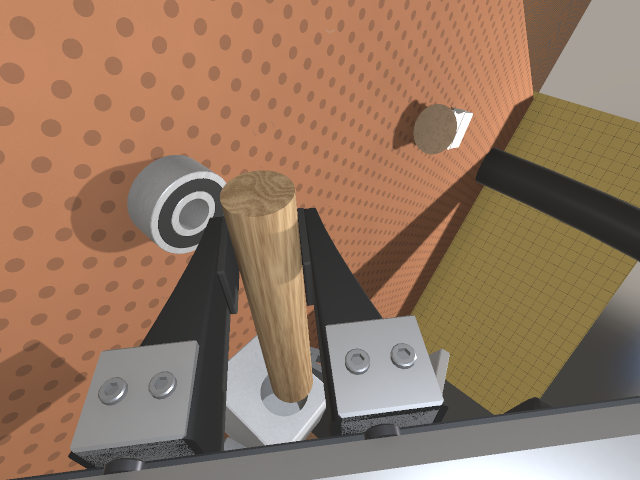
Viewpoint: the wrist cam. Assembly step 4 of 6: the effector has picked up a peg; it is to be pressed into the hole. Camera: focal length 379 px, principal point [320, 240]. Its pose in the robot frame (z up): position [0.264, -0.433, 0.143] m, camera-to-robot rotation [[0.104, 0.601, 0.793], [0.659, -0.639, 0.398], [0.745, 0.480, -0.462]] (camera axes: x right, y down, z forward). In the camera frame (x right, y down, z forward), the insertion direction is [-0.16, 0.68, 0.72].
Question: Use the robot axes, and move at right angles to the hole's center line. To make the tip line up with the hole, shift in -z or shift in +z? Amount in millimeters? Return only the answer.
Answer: +z, 0.2 mm
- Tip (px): [292, 381]
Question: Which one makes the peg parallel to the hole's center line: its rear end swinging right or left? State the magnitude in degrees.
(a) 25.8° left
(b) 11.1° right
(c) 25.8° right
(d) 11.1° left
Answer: b
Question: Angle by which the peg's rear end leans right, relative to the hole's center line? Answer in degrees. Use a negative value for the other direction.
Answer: -11.1
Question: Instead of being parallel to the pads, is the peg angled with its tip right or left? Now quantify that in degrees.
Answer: 0.0°
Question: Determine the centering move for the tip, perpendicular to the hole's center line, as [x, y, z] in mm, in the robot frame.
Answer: [-1.1, -4.4, 0.2]
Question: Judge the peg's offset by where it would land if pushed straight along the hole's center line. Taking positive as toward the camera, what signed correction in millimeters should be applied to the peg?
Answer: +4.0 mm
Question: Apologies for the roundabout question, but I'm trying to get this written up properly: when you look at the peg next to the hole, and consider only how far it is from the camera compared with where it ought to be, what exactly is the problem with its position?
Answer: It's too far from the camera
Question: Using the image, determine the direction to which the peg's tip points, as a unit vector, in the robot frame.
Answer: [0.99, -0.15, 0.03]
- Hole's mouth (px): [284, 391]
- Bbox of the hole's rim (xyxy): [260, 368, 308, 416]
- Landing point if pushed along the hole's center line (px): [291, 383]
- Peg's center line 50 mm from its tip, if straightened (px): [308, 320]
